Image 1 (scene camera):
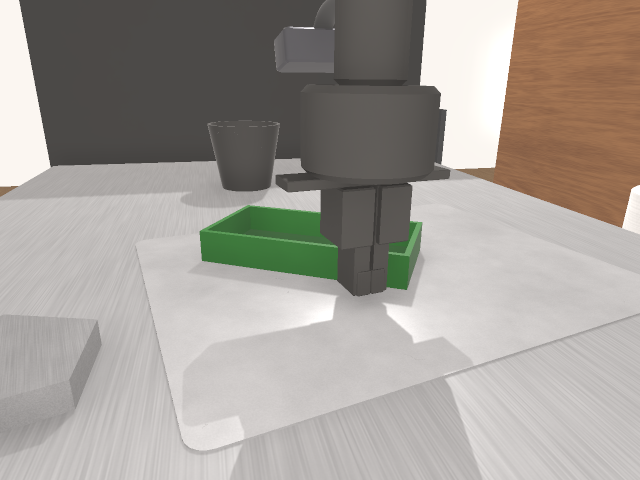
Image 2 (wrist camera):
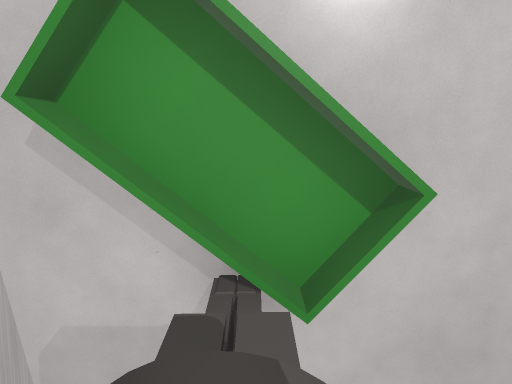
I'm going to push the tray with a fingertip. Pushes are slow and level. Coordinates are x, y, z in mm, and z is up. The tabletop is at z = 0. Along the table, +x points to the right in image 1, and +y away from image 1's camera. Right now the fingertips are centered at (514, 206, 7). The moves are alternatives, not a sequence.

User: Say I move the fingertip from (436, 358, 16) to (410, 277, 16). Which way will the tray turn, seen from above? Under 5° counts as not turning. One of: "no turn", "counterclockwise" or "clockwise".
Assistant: counterclockwise

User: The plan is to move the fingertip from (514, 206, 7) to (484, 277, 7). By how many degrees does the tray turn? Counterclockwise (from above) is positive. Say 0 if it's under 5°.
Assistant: 22

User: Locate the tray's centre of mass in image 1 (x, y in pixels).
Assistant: (315, 246)

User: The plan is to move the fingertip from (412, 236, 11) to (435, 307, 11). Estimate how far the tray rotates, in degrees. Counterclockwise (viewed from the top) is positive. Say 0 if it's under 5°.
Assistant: -34

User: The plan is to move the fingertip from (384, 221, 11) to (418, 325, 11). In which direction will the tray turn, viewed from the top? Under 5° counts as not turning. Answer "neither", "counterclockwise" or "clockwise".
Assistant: clockwise

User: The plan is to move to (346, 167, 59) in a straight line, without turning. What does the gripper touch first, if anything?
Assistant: Nothing

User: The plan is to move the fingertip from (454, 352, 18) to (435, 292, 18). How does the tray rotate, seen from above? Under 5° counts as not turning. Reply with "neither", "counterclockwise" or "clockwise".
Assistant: counterclockwise

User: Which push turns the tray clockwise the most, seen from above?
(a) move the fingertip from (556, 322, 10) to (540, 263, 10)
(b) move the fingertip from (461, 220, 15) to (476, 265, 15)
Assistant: (a)
